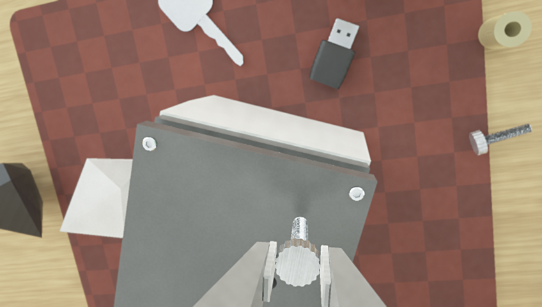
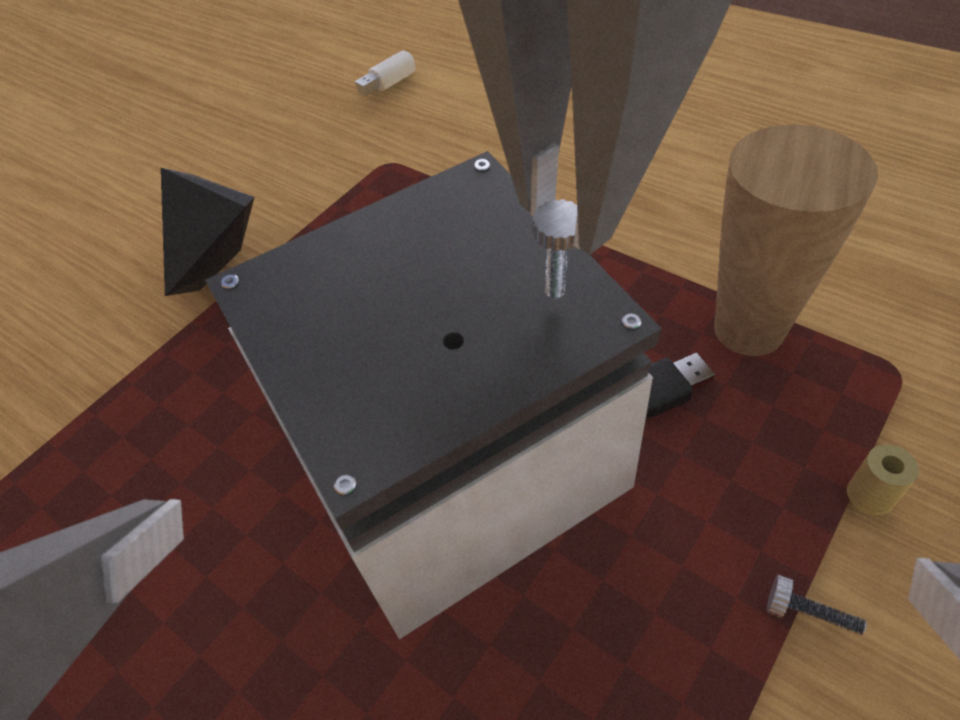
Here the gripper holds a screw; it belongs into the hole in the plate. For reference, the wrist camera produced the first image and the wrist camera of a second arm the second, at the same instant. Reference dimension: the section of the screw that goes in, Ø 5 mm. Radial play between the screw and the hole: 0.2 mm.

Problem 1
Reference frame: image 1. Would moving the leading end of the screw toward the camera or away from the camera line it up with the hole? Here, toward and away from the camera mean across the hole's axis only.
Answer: Away
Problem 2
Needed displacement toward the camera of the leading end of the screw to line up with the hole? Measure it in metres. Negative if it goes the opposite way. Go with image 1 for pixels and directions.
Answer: -0.0271
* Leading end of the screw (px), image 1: [300, 223]
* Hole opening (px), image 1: [269, 282]
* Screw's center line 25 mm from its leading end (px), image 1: [297, 264]
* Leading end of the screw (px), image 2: [554, 291]
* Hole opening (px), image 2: [453, 341]
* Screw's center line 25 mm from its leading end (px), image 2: [559, 221]
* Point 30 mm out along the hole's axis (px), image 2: [443, 262]
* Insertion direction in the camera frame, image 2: [0.04, 0.55, 0.83]
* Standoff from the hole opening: 0.0057 m
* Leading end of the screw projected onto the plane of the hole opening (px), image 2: [553, 305]
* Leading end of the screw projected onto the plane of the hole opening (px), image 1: [300, 216]
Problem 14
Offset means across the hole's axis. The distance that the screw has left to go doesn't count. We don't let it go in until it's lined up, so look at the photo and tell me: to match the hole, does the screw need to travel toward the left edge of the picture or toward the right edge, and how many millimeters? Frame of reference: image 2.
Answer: Toward the left edge, 26.1 mm
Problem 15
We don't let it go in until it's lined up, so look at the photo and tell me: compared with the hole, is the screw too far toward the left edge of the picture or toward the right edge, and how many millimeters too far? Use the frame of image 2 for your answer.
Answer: Toward the right edge, 26.1 mm
